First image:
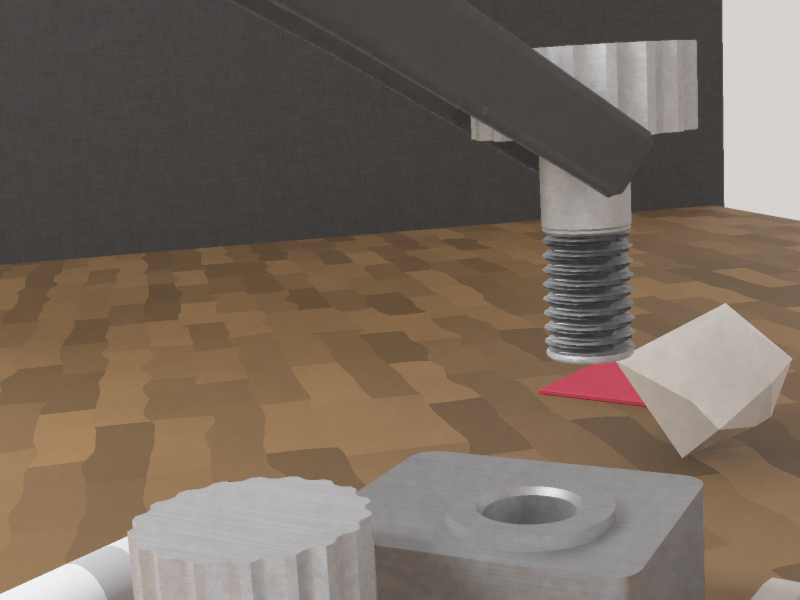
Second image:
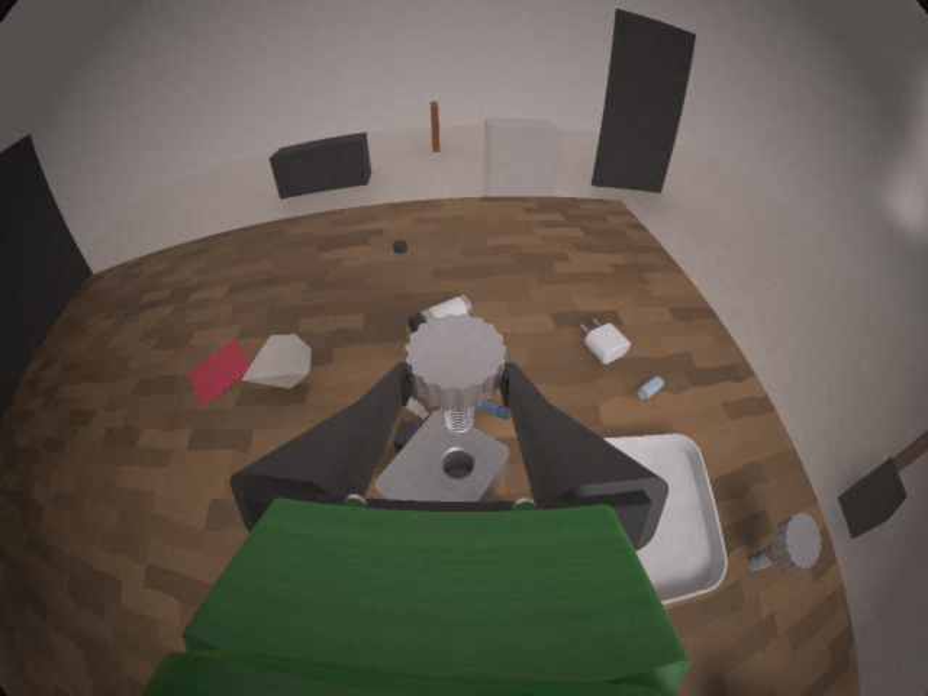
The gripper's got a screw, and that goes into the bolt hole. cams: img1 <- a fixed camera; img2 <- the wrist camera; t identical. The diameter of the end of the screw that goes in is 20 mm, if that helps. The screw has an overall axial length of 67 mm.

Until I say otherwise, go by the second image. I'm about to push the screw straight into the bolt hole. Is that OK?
Not yet. Shift the screw 1.6 mm to the left and 14.7 mm nearer to the camera. Then push it straight in.
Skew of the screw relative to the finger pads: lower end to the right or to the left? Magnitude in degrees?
0°
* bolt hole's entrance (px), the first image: (529, 504)
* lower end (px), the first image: (590, 354)
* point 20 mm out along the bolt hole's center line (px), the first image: (526, 419)
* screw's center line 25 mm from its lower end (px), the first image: (586, 242)
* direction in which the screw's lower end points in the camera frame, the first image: [0.06, 0.98, 0.18]
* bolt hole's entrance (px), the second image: (457, 463)
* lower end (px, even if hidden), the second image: (458, 419)
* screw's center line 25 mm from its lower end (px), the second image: (457, 397)
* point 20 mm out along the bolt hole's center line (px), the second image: (457, 450)
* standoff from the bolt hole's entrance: 33.9 mm
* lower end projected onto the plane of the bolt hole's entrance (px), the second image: (459, 444)
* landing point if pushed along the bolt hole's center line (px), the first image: (594, 499)
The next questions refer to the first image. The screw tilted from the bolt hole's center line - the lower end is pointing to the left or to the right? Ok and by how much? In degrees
0°
